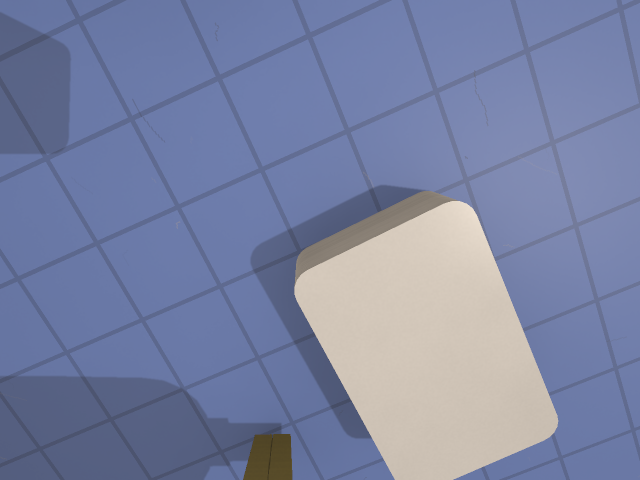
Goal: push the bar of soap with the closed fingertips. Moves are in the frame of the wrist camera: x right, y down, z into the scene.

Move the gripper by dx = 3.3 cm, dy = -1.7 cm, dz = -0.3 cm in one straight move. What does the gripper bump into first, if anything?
The bar of soap
